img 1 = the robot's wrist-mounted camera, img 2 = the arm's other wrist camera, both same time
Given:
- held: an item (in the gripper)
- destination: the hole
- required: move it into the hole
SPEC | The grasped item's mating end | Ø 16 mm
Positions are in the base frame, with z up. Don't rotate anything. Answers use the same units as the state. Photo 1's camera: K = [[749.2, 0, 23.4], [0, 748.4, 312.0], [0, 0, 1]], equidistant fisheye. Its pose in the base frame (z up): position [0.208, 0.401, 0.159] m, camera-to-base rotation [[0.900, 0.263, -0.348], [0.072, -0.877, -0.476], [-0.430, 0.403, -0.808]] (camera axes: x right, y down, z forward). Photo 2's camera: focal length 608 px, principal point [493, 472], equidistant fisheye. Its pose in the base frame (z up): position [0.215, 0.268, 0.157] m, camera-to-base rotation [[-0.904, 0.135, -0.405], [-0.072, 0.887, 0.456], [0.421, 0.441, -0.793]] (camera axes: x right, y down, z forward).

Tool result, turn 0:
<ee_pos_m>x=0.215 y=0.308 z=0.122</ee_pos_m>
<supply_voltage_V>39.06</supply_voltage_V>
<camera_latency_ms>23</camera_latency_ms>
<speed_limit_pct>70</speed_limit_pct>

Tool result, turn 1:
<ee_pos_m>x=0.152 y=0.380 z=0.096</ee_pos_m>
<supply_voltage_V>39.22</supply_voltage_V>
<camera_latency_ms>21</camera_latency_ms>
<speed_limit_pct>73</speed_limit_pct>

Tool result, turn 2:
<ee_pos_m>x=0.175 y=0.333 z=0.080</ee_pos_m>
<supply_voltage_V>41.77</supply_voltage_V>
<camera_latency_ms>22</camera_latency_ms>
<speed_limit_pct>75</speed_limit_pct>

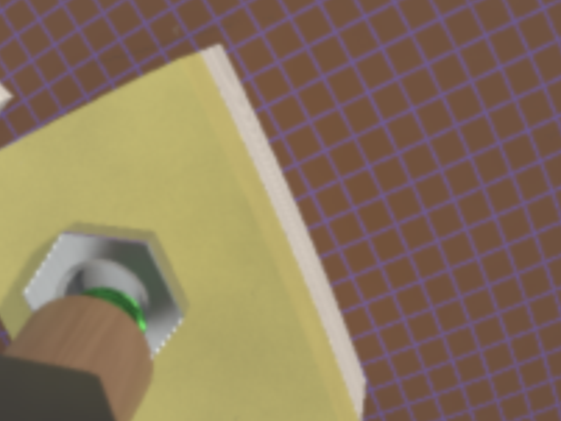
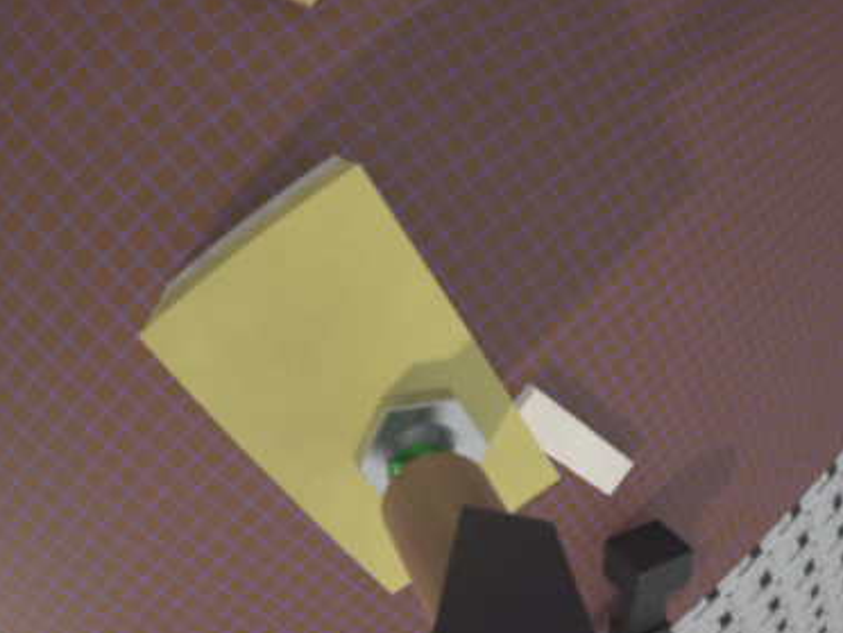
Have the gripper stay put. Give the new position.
x=0.175 y=0.333 z=0.080

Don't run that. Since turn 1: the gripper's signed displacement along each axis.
x=0.023 y=-0.047 z=-0.016

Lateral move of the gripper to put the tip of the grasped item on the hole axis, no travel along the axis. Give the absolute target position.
x=0.172 y=0.333 z=0.080
